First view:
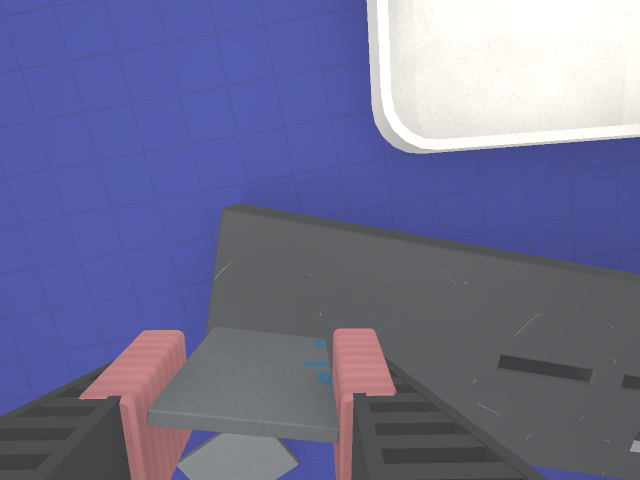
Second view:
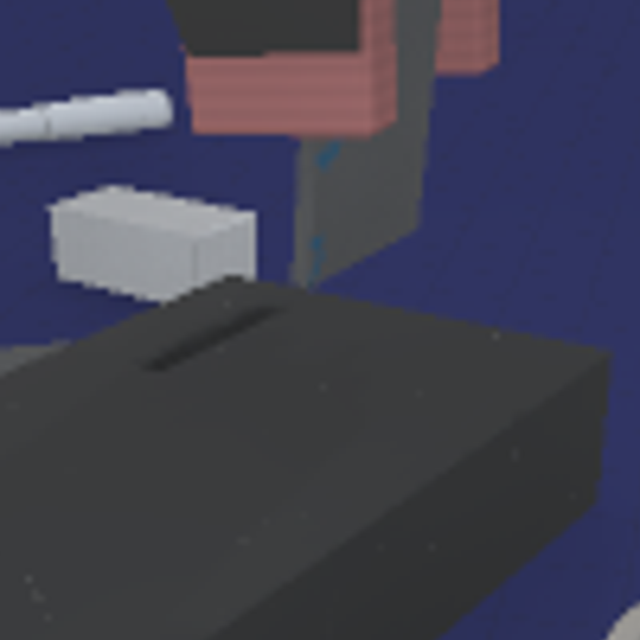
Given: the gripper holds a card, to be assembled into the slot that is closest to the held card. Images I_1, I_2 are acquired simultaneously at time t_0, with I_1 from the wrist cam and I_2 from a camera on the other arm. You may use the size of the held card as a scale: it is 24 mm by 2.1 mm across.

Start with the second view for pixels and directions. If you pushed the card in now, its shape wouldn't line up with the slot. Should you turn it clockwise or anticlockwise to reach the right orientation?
Turn it clockwise.

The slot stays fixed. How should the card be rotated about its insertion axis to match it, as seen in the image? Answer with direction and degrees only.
clockwise 2 degrees

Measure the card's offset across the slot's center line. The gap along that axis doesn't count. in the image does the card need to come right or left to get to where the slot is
left

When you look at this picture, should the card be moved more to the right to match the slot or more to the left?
left

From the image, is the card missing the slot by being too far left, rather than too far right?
No

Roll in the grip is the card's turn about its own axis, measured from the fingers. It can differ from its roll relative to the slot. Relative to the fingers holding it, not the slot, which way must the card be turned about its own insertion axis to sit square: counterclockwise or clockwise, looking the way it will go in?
Counterclockwise

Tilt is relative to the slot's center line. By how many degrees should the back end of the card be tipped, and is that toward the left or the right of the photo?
5°, toward the left.

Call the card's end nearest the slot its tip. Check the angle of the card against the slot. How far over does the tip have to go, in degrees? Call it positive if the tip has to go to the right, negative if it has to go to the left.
+5°

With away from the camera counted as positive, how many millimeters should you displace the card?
7.8 mm

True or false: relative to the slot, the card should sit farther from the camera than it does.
True

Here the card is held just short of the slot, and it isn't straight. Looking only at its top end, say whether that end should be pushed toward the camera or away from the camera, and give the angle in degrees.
Away from the camera, 4°

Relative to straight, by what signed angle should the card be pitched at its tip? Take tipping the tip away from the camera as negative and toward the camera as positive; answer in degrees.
+4°
